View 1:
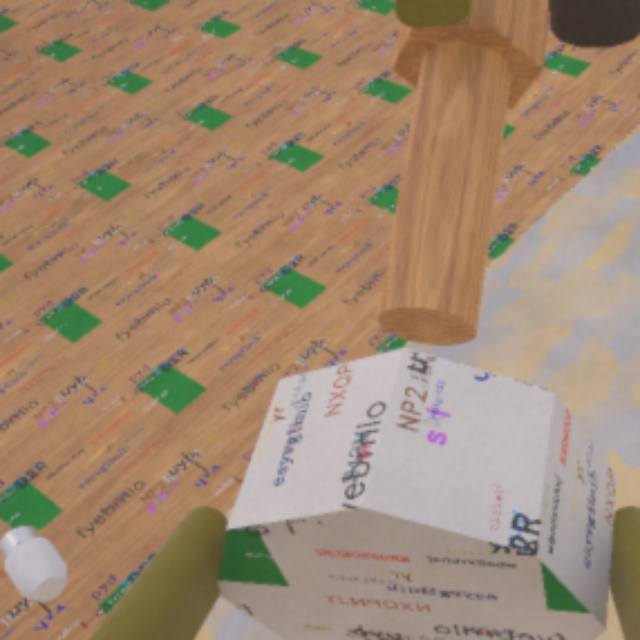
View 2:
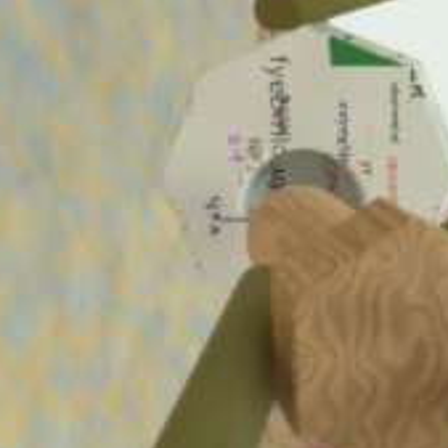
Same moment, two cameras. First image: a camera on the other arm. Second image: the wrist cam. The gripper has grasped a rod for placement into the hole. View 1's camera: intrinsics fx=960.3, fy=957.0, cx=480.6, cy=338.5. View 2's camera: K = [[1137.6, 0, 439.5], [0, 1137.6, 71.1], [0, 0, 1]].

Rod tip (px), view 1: [427, 327]
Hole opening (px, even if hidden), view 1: [400, 461]
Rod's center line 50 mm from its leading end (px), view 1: [458, 119]
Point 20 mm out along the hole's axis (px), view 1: [420, 377]
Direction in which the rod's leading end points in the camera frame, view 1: [-0.12, 0.93, -0.35]
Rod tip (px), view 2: [299, 237]
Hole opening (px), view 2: [302, 208]
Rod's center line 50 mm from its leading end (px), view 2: [359, 298]
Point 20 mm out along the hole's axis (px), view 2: [287, 227]
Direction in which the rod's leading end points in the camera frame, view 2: [-0.30, -0.04, 0.95]
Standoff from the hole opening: 30.0 mm
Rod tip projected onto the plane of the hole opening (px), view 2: [320, 207]
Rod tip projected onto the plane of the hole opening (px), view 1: [397, 449]
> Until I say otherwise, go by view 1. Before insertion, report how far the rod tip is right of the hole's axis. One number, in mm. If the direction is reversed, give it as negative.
-1.1
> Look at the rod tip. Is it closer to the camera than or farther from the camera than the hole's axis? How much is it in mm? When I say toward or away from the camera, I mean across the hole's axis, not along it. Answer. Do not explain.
Closer, 3.8 mm
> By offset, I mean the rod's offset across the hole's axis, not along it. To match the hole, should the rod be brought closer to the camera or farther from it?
Farther
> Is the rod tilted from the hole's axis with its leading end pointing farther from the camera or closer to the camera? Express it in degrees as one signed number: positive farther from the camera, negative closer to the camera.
19
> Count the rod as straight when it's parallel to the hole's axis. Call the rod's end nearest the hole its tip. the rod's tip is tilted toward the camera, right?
no
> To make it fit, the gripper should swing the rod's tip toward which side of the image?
Left
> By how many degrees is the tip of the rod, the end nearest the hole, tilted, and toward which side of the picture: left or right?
5° to the right
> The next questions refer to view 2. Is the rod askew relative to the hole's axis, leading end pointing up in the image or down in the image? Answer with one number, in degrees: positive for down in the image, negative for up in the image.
1
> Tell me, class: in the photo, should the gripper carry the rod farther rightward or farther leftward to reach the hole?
It should carry it farther leftward.
